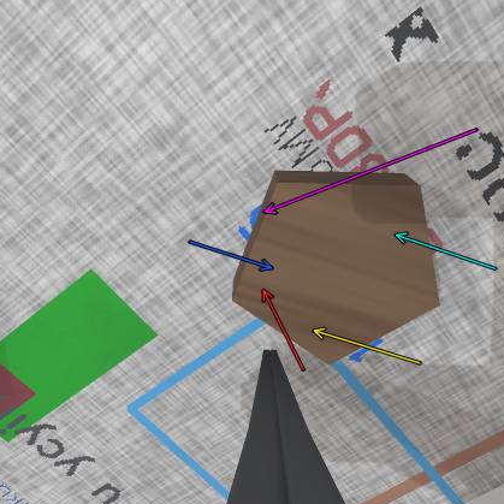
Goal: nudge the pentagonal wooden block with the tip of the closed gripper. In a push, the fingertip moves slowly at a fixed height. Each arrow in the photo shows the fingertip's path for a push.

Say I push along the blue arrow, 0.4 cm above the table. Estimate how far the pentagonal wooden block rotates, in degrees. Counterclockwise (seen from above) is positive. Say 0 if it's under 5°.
12
